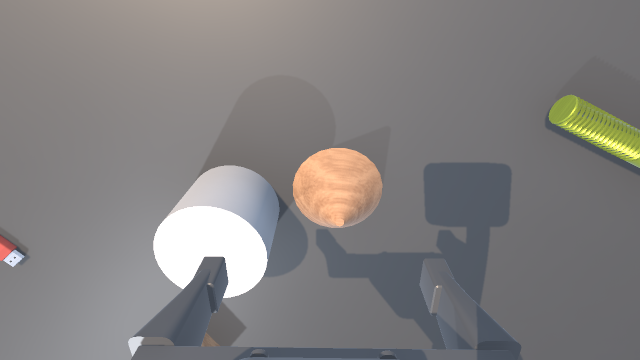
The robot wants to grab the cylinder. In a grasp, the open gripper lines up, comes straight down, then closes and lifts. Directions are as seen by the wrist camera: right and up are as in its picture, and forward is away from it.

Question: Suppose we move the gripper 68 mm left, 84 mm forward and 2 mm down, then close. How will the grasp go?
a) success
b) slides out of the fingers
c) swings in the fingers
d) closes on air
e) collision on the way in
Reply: a

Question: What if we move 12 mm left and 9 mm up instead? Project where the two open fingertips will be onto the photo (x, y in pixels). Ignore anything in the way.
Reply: [197, 248] and [390, 249]

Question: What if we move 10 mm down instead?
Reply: [227, 293] and [421, 295]

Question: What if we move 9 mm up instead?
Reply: [227, 249] and [421, 251]

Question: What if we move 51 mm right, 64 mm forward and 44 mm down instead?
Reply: [341, 315] and [475, 317]

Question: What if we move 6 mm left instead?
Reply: [213, 270] and [407, 272]

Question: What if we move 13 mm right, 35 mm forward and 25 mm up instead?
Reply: [271, 203] and [427, 204]

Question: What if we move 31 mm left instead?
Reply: [152, 269] and [345, 271]
